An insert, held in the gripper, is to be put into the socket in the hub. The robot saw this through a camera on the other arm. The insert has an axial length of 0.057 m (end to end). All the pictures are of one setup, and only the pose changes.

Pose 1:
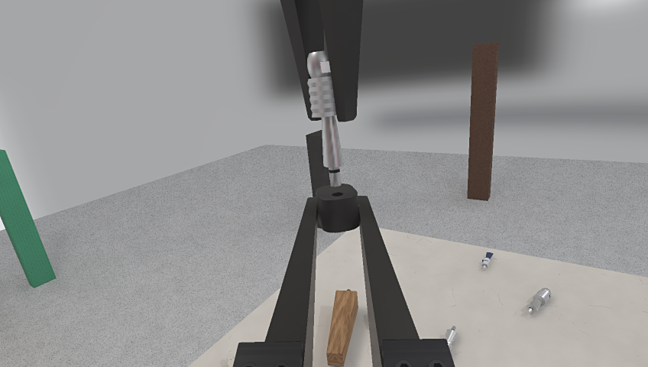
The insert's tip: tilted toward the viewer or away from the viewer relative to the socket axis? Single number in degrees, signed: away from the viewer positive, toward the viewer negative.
-2

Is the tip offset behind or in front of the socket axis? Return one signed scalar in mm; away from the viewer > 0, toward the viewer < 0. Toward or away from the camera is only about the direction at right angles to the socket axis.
-2
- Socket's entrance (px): (337,194)
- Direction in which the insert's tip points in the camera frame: [0.11, 0.96, 0.27]
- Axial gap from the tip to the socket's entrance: 5 mm

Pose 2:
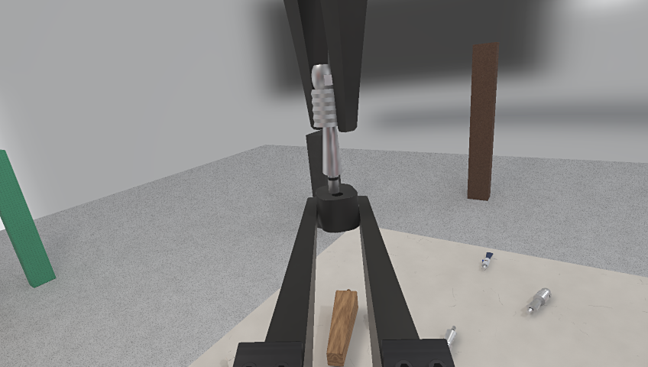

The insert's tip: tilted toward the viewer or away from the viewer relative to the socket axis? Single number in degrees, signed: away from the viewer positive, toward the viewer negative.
-1

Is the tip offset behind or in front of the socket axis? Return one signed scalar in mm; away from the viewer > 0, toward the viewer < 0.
3
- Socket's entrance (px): (337,194)
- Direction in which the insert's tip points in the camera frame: [0.07, 0.96, 0.28]
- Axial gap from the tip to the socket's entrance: 0 mm

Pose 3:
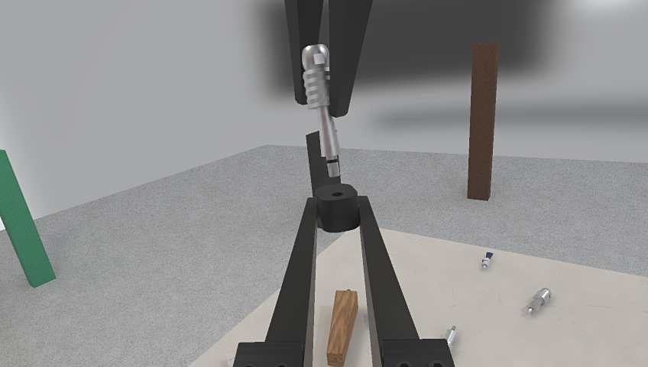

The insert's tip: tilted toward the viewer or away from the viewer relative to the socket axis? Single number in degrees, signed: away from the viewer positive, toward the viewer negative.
-9

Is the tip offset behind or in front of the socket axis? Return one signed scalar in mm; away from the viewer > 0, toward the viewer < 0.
1
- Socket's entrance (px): (337,194)
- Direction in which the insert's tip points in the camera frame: [0.16, 0.98, 0.14]
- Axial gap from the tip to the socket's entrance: 9 mm

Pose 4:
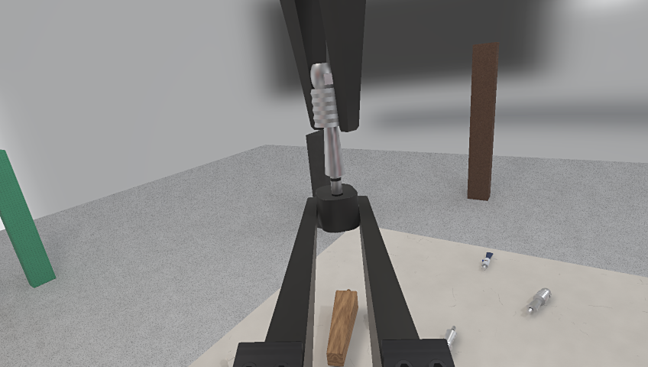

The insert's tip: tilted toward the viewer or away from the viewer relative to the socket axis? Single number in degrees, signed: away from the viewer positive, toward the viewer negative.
0

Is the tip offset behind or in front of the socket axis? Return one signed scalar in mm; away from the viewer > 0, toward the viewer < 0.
0
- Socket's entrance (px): (337,194)
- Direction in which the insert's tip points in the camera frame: [0.10, 0.95, 0.30]
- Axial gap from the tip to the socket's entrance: 1 mm

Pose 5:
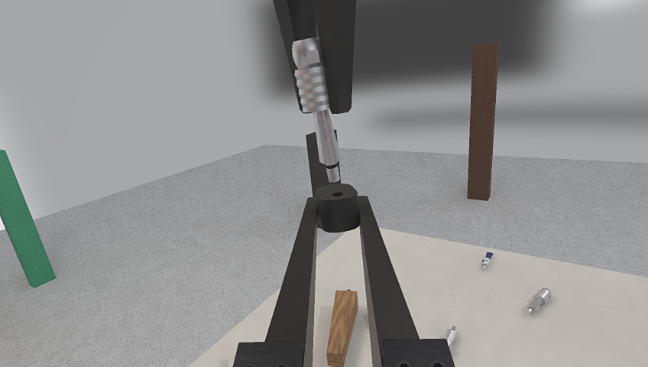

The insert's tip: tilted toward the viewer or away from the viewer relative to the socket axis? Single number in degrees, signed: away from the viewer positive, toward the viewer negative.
5

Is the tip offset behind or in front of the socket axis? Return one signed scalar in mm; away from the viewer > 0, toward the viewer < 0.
-9
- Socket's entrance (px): (337,194)
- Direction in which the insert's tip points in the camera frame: [0.19, 0.91, 0.37]
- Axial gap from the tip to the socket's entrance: 10 mm

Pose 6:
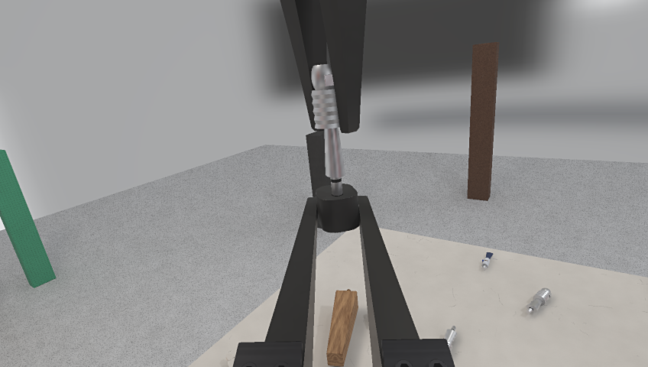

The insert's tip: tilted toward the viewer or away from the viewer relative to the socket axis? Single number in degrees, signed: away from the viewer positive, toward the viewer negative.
0

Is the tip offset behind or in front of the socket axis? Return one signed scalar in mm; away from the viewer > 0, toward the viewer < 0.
0
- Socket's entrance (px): (337,194)
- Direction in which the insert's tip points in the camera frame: [0.10, 0.95, 0.30]
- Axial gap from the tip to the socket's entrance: 0 mm

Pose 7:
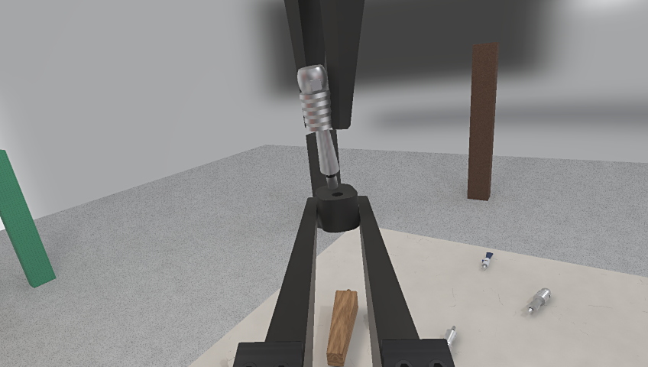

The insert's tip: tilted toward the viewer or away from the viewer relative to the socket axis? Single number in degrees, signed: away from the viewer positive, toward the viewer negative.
9

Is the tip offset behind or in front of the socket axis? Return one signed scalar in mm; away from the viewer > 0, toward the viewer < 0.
9
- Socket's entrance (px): (337,194)
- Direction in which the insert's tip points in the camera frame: [0.17, 0.88, 0.44]
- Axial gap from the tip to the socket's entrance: 1 mm

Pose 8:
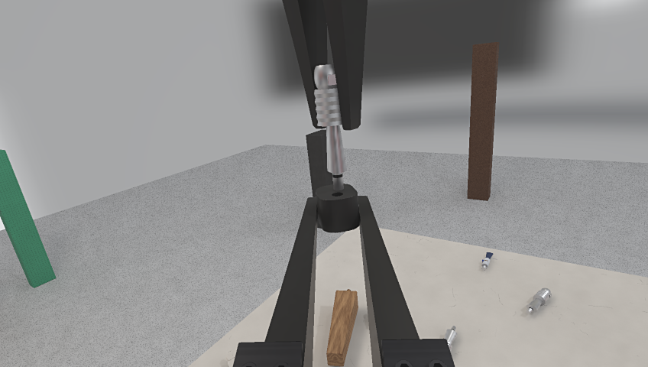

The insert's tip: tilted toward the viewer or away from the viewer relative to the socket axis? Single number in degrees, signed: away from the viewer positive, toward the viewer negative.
0

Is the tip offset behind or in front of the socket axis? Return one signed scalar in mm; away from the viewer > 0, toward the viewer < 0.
7
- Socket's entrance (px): (337,194)
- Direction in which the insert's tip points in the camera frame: [0.10, 0.95, 0.30]
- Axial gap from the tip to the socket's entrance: 0 mm
